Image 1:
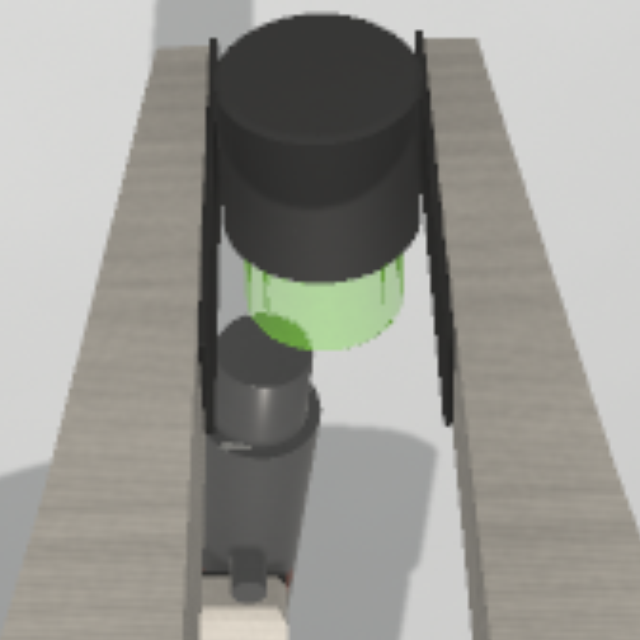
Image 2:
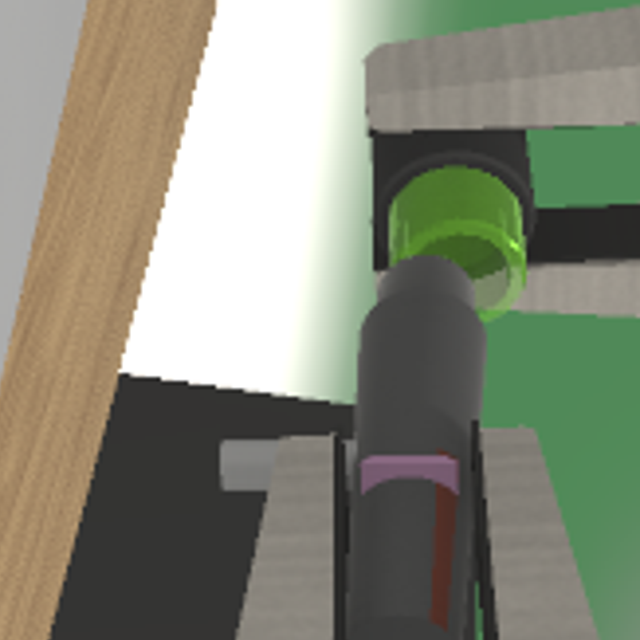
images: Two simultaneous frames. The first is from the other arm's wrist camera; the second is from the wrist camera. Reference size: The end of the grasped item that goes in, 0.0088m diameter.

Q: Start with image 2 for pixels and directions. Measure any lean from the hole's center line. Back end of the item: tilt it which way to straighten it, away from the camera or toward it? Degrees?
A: Away from the camera, 6°
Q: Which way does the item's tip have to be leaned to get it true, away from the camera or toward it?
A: Toward
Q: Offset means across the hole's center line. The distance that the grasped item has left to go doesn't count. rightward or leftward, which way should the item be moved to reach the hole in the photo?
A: rightward
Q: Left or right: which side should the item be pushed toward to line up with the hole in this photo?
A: right
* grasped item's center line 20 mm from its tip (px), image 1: (252, 489)
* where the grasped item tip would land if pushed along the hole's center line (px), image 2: (422, 231)
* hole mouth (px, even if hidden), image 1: (324, 297)
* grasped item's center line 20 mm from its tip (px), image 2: (417, 424)
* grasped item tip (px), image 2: (426, 293)
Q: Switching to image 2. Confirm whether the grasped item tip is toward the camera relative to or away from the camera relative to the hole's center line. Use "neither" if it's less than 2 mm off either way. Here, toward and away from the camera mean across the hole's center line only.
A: toward
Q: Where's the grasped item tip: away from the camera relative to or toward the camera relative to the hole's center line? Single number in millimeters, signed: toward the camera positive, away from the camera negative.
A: 5.6
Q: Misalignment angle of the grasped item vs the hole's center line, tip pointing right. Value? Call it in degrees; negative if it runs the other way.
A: 4
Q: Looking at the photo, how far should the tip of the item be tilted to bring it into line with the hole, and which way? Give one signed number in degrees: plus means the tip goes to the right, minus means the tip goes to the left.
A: -4°
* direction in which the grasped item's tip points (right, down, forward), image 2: [0.04, -0.57, 0.82]
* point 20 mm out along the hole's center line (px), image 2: (469, 415)
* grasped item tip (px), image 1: (263, 349)
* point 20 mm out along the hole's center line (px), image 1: (330, 458)
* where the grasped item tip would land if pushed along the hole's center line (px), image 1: (259, 271)
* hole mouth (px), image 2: (459, 276)
